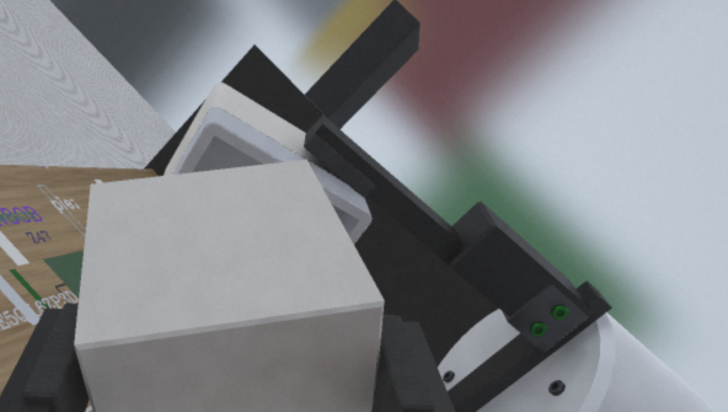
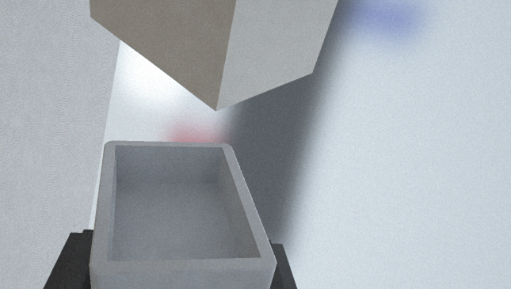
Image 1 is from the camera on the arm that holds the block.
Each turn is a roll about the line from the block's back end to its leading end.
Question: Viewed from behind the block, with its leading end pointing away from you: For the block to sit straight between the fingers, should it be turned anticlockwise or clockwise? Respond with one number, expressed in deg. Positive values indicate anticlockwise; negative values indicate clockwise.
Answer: -6
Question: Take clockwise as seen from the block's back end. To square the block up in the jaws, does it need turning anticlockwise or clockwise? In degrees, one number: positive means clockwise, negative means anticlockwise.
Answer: 6
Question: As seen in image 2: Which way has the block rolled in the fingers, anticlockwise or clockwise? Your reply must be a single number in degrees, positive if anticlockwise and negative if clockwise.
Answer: 6
